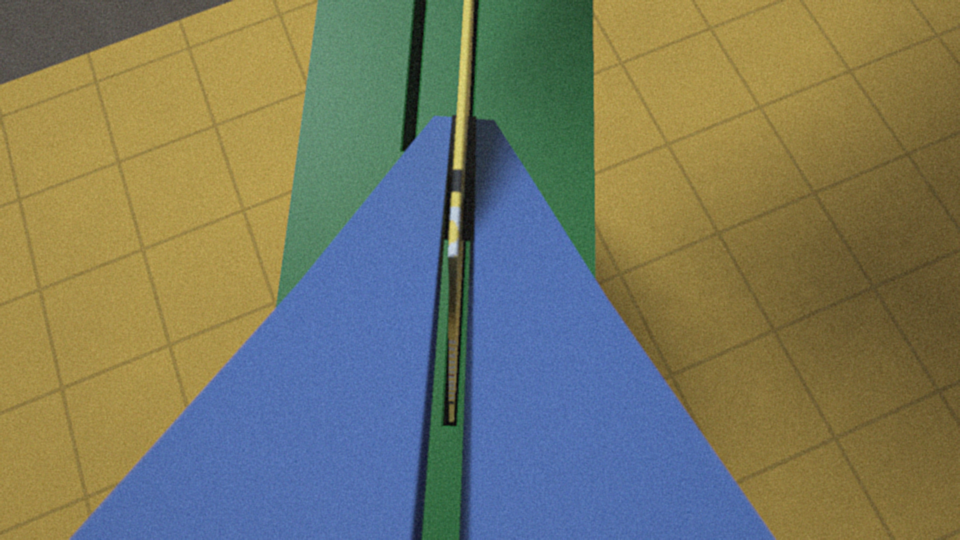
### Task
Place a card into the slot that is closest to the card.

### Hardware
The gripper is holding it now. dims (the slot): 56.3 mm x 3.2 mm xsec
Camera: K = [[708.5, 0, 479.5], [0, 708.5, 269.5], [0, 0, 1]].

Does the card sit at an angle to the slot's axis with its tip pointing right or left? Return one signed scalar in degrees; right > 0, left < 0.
0.7
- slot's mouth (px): [456, 304]
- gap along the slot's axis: 7.0 mm
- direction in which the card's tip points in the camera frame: [-0.04, 0.39, 0.92]
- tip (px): [458, 301]
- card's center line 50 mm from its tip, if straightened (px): [463, 217]
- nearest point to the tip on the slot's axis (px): [457, 296]
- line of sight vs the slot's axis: 15.3 deg
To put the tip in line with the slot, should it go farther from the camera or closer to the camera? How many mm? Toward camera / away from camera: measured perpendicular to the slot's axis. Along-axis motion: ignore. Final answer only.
farther, 1.2 mm
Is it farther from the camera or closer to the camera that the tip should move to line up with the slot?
farther
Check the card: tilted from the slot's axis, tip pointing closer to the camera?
yes
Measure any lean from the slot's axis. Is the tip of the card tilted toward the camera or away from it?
toward
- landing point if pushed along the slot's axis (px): [457, 309]
